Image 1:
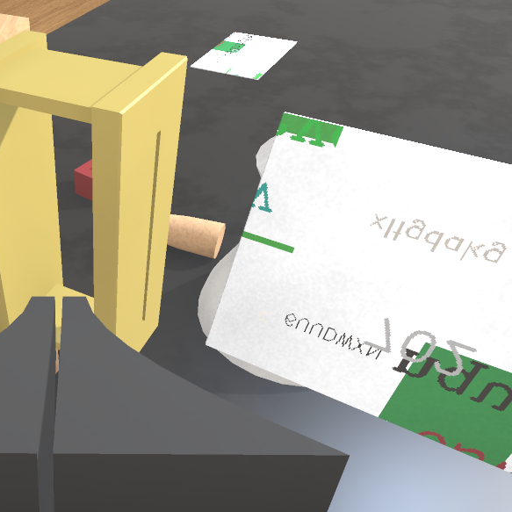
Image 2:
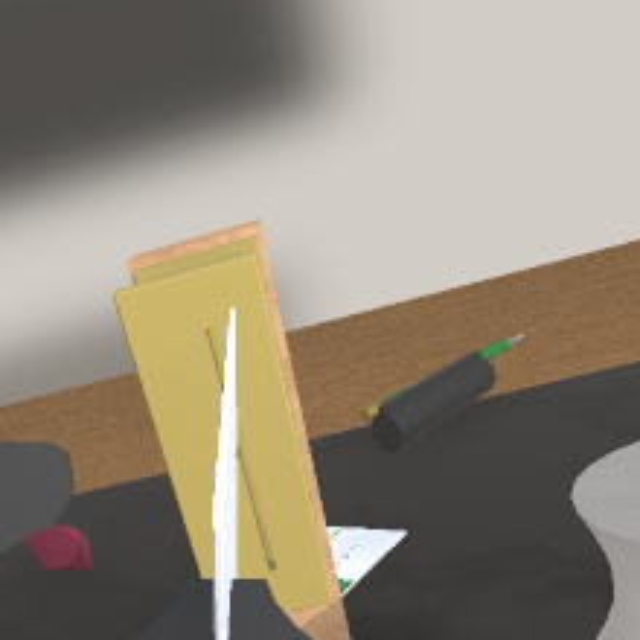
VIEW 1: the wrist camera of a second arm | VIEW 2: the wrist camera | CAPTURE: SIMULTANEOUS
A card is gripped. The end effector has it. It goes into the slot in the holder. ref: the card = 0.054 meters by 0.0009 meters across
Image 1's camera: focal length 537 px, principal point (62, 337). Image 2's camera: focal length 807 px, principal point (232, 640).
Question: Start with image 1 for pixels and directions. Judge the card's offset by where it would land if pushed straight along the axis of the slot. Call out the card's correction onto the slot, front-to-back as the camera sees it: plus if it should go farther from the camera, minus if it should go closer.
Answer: +4 mm

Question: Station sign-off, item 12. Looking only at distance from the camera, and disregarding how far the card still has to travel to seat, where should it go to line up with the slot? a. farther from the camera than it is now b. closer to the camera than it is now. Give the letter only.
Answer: a

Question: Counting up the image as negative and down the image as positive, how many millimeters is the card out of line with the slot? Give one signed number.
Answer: -5 mm

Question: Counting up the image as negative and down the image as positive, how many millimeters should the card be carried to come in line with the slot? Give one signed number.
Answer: +5 mm

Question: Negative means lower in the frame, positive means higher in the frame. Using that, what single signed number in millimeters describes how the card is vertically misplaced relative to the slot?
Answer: +5 mm

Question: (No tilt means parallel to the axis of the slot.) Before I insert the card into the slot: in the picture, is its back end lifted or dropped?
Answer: Dropped

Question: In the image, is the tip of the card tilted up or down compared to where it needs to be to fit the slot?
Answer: up
